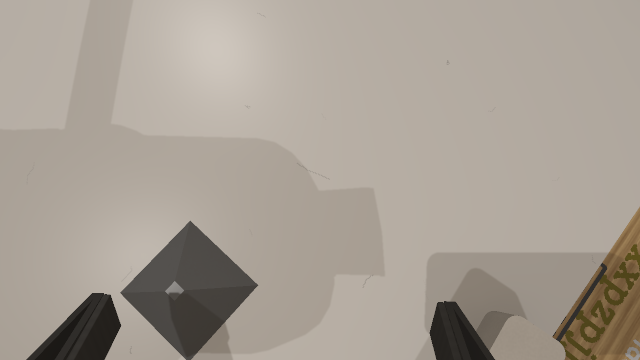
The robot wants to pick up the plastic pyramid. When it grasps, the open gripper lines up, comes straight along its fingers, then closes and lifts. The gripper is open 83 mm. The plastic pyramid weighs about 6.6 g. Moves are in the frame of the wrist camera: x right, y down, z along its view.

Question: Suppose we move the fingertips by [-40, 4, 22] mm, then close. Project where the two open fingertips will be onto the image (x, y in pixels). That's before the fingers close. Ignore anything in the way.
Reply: [23, 300] and [287, 307]

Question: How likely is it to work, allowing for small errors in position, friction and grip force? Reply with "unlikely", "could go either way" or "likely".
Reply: unlikely
